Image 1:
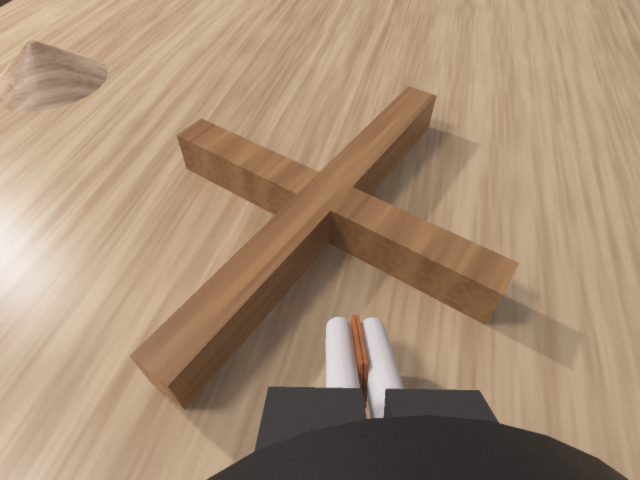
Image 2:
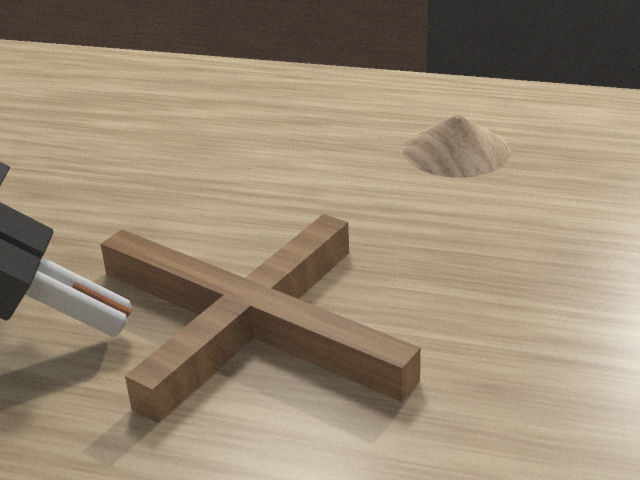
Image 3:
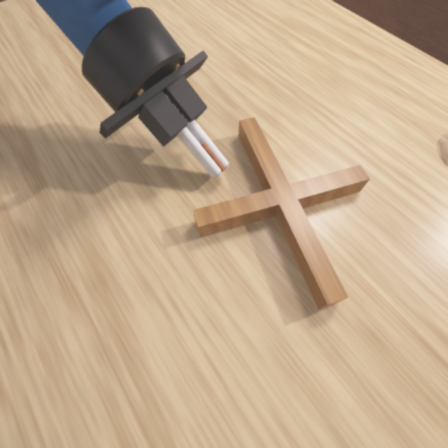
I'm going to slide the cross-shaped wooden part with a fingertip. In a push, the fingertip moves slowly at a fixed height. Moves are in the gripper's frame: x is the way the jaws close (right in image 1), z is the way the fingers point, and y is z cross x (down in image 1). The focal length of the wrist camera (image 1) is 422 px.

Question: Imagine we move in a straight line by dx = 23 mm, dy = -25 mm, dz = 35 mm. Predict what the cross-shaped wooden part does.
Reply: It slides, and turns counterclockwise by about 15° (seen from above).

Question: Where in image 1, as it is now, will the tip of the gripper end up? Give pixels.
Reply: [415, 223]

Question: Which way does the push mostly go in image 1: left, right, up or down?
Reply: up

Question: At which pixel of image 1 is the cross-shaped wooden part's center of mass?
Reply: [324, 207]

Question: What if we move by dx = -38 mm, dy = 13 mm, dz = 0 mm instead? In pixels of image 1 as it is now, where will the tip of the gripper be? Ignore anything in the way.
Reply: [224, 369]

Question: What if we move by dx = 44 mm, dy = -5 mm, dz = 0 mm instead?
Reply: [509, 319]

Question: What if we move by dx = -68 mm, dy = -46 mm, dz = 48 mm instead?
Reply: [167, 157]

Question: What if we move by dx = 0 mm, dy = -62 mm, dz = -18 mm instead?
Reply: [371, 104]
